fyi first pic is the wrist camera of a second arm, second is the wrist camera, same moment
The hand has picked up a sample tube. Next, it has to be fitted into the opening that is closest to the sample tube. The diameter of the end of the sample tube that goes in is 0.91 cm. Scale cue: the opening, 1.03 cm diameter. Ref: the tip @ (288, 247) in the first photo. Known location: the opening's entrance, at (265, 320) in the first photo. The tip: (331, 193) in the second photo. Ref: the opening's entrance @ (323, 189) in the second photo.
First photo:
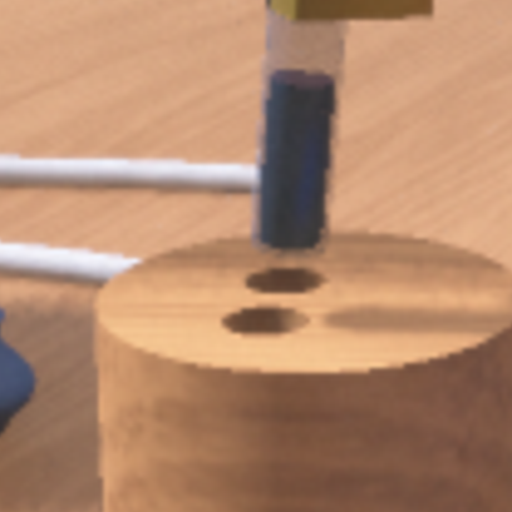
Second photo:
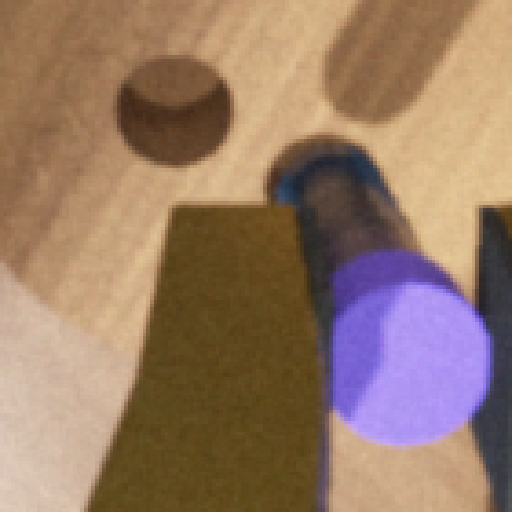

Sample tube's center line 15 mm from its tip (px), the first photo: (298, 123)
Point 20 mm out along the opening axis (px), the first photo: (262, 155)
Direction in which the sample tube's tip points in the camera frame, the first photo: [-0.11, 0.96, 0.26]
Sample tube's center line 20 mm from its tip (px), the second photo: (367, 276)
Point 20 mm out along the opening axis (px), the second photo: (344, 287)
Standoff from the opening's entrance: 9 mm
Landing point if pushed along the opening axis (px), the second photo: (322, 155)
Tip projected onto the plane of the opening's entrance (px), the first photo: (289, 316)
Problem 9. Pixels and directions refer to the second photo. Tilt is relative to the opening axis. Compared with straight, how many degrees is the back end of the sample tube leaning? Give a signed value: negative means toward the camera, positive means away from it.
-4°
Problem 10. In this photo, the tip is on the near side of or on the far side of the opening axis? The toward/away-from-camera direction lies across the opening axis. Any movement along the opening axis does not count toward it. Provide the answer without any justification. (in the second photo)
Near side
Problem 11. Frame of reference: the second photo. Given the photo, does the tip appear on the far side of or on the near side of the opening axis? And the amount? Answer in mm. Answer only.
3 mm to the near side
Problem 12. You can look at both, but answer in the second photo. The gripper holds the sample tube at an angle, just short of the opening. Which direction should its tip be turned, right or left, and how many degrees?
Right, 4 degrees
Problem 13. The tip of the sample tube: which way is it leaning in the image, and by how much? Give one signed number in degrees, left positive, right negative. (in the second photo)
4°
